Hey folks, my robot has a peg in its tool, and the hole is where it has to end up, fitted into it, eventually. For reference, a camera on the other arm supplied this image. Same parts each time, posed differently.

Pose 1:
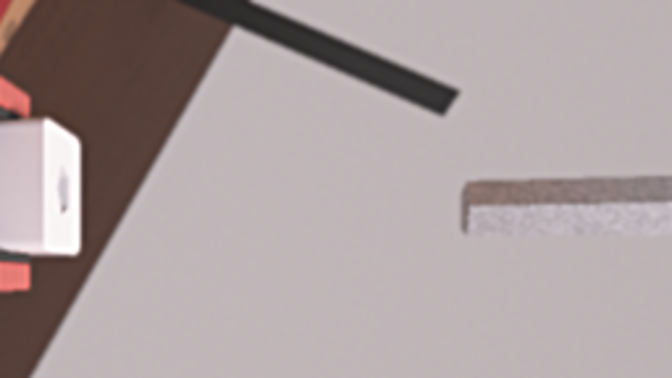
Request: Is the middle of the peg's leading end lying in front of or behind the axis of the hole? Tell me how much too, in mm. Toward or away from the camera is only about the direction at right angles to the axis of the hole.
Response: behind, 1 mm
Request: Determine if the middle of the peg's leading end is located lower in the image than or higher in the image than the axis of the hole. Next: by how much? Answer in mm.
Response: lower, 5 mm
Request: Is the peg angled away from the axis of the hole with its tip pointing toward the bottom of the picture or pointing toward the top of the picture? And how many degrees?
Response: 0°
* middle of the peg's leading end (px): (464, 209)
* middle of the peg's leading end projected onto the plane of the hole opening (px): (66, 216)

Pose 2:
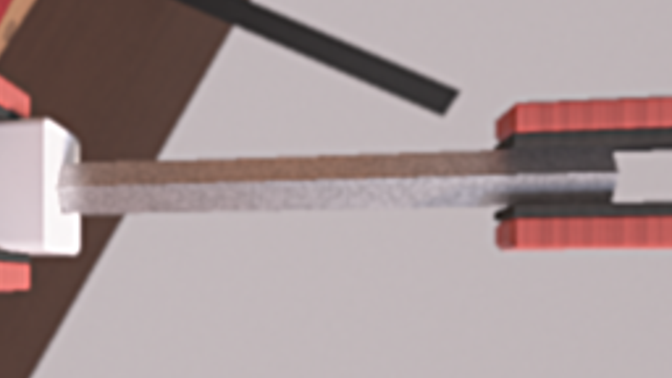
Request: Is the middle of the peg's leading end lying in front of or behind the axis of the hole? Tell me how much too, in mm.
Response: 0 mm
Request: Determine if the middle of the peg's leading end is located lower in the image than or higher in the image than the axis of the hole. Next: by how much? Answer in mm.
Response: 0 mm
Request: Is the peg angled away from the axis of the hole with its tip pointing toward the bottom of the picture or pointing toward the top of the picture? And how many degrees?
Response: 0°
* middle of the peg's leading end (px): (64, 190)
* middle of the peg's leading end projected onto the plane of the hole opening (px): (63, 190)

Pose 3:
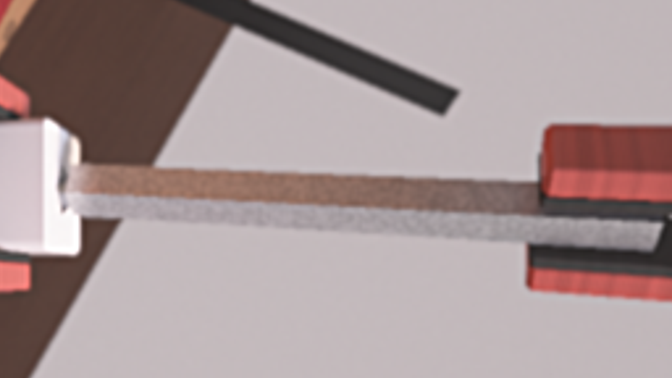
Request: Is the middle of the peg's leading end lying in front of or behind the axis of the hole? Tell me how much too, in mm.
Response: in front, 2 mm
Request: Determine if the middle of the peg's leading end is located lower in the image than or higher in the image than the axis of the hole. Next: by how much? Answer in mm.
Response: 0 mm
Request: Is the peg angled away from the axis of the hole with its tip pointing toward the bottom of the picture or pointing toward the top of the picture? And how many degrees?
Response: up, 4°
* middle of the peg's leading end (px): (76, 188)
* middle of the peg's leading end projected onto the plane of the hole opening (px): (61, 189)

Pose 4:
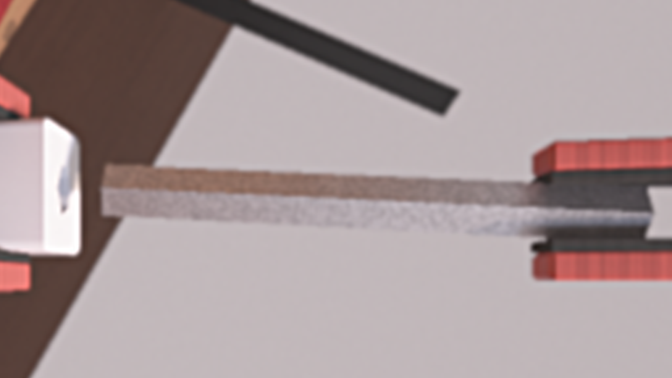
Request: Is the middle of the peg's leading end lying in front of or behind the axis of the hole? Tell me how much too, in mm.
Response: behind, 2 mm
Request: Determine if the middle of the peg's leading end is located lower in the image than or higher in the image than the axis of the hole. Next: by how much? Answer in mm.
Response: 0 mm
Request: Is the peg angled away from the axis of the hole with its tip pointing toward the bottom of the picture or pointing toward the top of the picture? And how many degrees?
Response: up, 4°
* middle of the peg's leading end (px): (105, 190)
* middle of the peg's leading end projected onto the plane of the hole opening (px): (66, 191)

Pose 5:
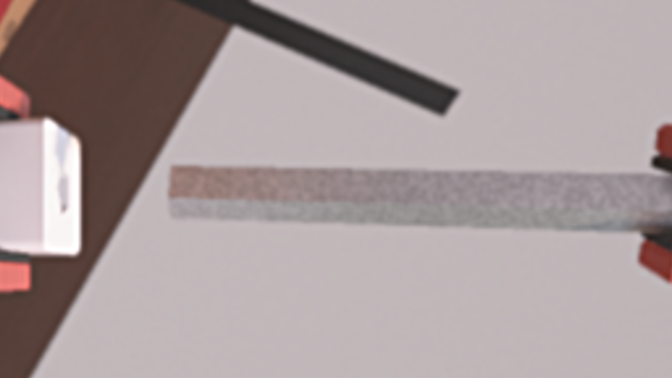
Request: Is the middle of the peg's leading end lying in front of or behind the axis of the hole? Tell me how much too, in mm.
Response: in front, 7 mm
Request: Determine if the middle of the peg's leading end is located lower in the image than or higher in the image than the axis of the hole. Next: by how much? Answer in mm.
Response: 0 mm
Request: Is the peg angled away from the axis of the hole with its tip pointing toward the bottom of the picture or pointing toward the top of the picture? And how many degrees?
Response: up, 3°
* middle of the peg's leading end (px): (172, 189)
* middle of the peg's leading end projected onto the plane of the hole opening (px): (53, 192)

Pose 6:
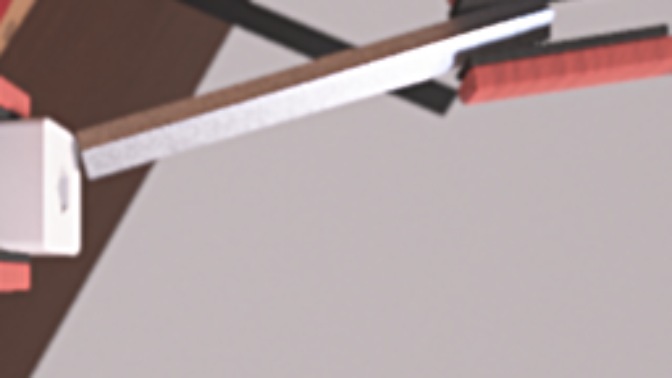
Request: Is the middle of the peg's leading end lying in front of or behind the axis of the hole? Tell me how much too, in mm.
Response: behind, 9 mm
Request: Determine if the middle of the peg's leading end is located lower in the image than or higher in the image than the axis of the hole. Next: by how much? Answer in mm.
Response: higher, 6 mm
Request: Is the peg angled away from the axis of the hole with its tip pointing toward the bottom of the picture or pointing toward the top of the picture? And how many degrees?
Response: down, 15°
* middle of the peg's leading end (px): (82, 157)
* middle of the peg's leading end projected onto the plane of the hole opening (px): (74, 157)

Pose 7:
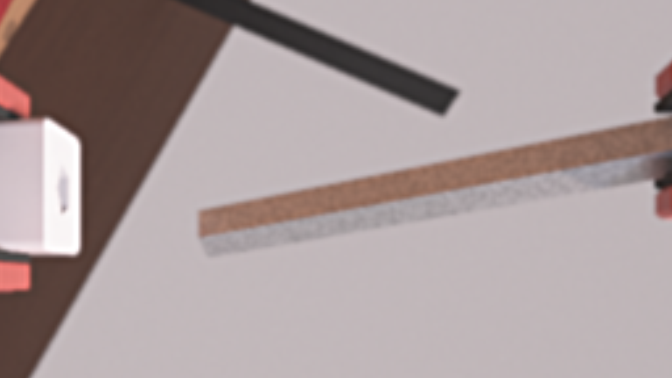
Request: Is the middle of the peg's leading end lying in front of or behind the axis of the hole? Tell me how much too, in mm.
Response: behind, 11 mm
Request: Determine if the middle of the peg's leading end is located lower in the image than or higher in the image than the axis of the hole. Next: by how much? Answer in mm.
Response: lower, 8 mm
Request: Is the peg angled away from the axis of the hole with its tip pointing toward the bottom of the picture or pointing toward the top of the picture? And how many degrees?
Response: down, 10°
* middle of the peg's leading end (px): (205, 232)
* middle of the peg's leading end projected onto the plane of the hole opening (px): (78, 234)

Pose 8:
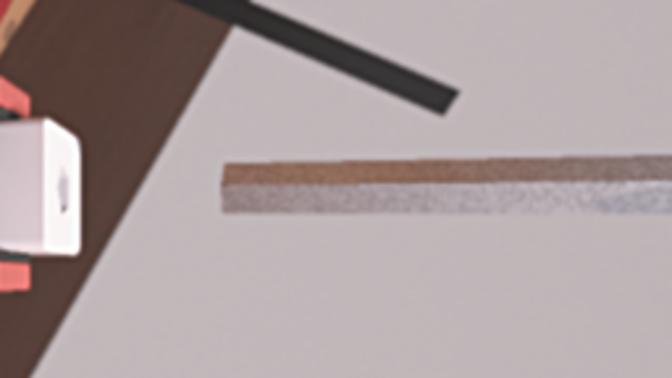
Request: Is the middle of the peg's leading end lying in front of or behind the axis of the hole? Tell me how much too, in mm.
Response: behind, 5 mm
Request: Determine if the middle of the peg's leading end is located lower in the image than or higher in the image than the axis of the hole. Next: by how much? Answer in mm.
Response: lower, 1 mm
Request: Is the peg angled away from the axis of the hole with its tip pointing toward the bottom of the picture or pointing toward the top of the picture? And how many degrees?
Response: up, 1°
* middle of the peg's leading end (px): (224, 189)
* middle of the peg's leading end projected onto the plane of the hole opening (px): (70, 193)
